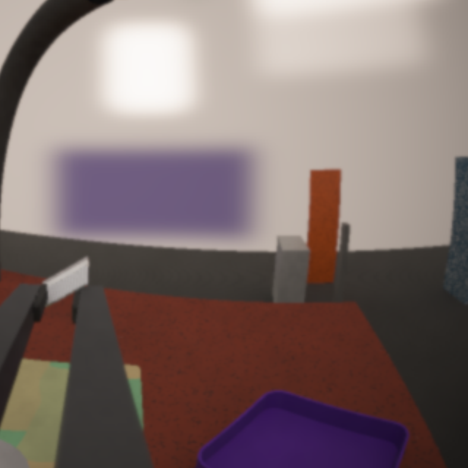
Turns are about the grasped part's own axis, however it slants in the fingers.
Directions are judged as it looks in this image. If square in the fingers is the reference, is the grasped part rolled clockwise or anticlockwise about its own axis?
anticlockwise
